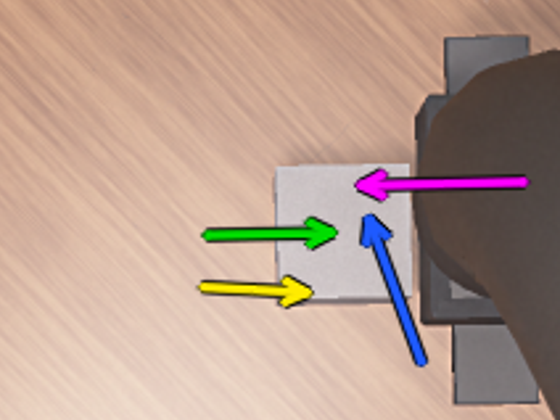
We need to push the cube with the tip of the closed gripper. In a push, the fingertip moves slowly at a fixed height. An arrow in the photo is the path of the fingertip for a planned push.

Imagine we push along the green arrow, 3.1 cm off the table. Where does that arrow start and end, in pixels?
From [207, 235] to [331, 232]

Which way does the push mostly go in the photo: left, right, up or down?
right

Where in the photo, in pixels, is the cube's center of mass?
[341, 236]

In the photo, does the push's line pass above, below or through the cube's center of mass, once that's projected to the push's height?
Through it

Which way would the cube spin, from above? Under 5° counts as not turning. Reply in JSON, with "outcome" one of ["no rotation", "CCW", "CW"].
{"outcome": "no rotation"}
